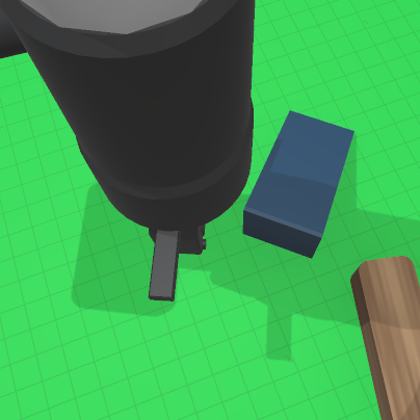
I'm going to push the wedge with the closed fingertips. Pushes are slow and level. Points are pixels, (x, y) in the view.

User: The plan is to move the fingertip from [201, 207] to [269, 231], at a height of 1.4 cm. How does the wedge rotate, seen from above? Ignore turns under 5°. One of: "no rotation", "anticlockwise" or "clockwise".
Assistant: anticlockwise
